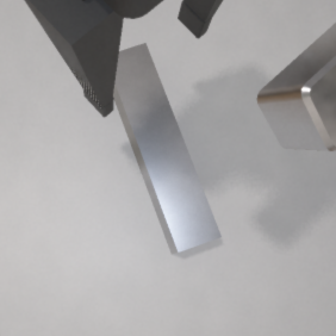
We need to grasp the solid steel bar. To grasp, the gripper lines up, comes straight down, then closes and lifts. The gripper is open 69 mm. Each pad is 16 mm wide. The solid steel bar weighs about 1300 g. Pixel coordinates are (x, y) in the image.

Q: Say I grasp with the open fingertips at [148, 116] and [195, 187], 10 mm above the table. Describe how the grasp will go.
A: A finger hits the solid steel bar on the way in.
